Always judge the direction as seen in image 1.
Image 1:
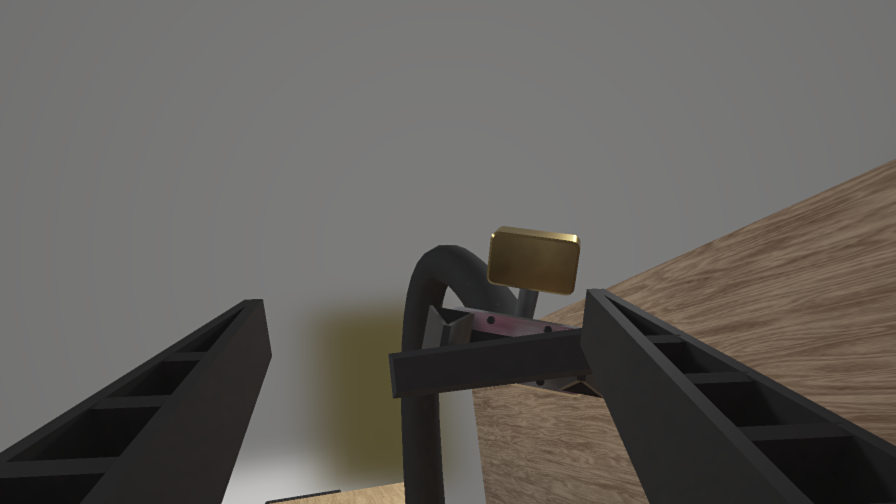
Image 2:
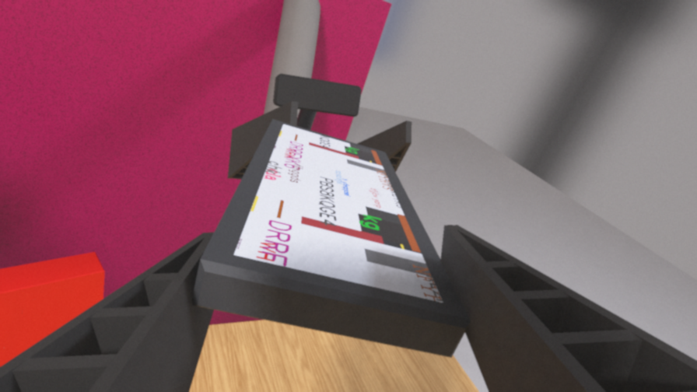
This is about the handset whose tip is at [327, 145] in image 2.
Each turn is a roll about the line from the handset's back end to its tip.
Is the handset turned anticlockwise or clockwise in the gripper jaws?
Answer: anticlockwise
